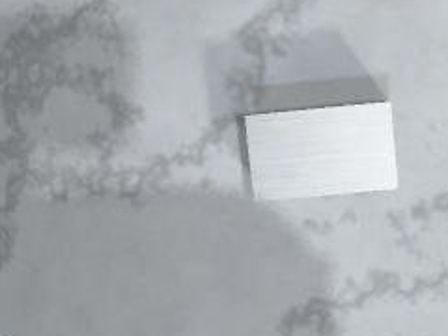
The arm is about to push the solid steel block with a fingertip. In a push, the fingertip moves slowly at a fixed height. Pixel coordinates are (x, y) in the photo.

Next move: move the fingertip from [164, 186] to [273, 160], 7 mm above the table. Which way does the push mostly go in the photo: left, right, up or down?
right

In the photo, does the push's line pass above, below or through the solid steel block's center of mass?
Through it

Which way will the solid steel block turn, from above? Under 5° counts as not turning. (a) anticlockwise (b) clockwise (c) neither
c
